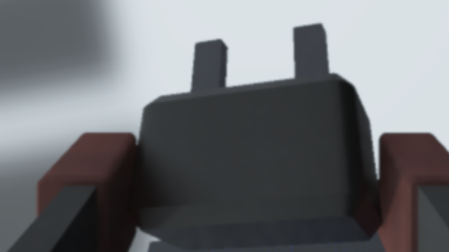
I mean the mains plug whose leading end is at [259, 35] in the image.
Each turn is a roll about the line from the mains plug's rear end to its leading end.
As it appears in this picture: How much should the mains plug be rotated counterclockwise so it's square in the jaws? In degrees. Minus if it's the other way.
-18

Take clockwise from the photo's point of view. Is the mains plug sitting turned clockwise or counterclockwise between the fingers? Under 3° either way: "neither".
counterclockwise

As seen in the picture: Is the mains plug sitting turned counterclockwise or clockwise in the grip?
counterclockwise

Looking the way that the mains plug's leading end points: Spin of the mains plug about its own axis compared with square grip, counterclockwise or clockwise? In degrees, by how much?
counterclockwise, 18°

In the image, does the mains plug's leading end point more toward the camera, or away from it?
away
